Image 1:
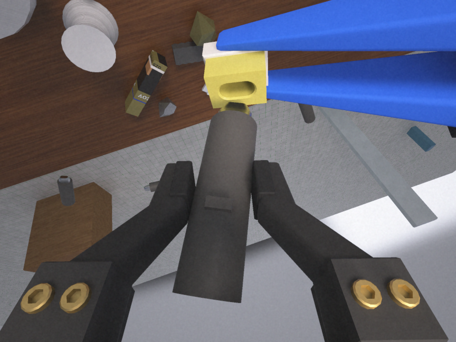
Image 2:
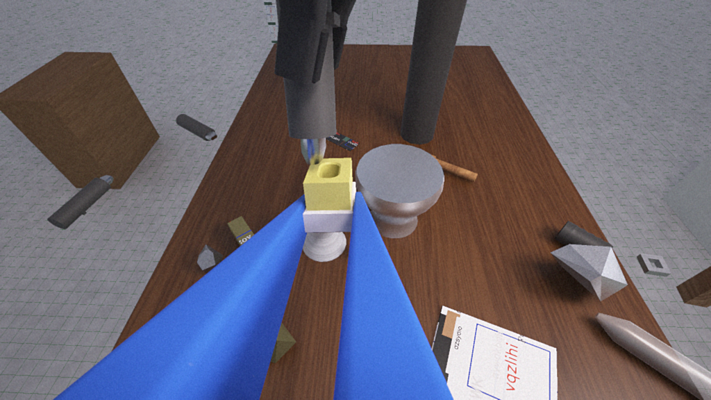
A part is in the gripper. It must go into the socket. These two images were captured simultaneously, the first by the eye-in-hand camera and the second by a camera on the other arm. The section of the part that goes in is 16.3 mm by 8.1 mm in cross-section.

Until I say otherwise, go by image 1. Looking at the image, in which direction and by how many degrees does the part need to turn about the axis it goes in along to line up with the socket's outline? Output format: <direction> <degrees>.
counterclockwise 10
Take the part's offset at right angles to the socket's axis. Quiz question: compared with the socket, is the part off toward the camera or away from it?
Away from it
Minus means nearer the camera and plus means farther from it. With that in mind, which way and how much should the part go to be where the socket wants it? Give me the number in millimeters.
-6.3 mm
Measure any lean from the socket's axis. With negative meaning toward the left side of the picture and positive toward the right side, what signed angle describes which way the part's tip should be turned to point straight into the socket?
-6°
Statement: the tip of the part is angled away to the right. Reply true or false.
true
